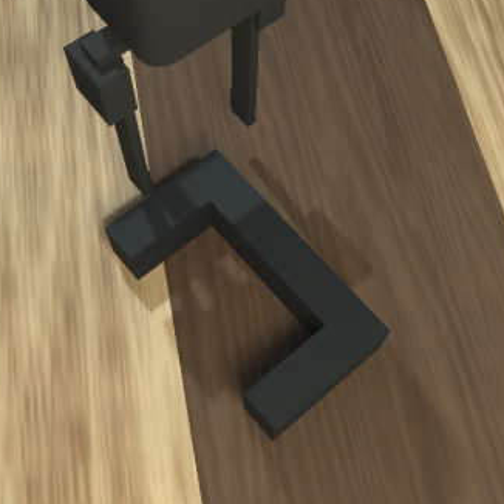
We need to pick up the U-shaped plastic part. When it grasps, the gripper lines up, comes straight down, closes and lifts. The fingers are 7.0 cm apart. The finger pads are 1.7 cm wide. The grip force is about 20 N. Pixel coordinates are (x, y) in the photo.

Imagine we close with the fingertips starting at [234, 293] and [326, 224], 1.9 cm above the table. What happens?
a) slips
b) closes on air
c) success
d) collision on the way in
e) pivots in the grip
c
